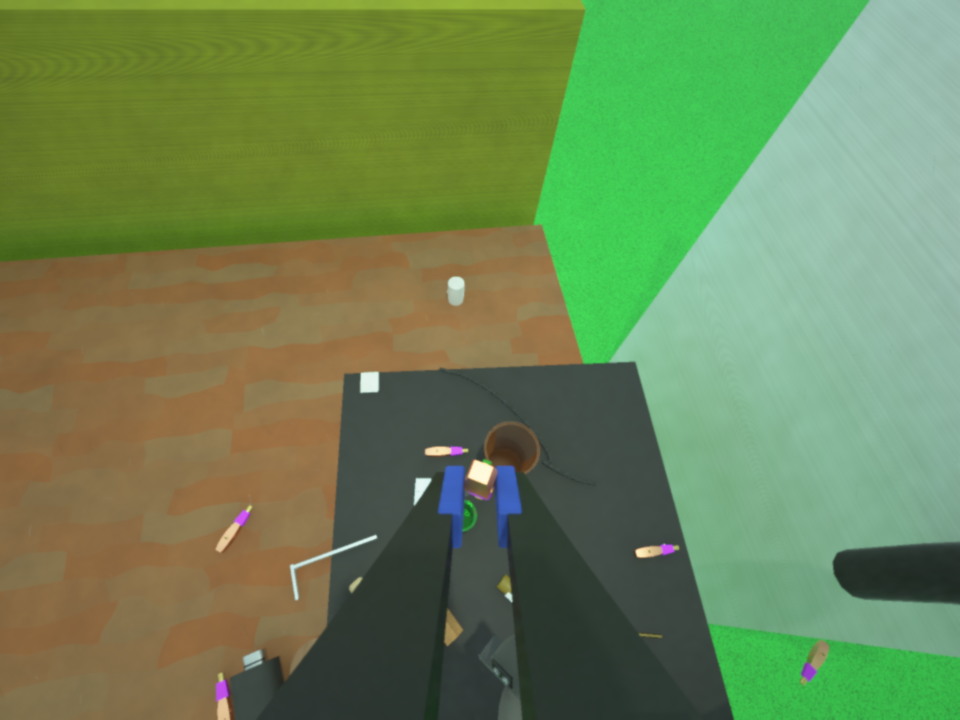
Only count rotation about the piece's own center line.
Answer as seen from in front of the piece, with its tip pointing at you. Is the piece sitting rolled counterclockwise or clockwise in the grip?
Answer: counterclockwise
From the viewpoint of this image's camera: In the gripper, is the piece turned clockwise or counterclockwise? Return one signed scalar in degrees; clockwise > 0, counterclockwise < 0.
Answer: 21
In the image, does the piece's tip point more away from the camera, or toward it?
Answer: away
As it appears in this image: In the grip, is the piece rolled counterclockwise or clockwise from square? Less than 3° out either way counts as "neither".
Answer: clockwise
